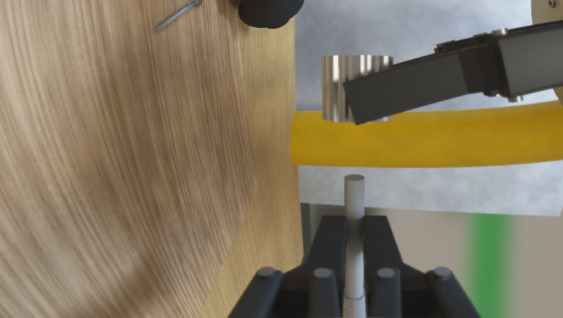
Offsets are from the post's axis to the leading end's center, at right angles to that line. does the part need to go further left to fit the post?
yes
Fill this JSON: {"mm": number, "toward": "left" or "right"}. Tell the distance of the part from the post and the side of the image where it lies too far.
{"mm": 1.1, "toward": "right"}
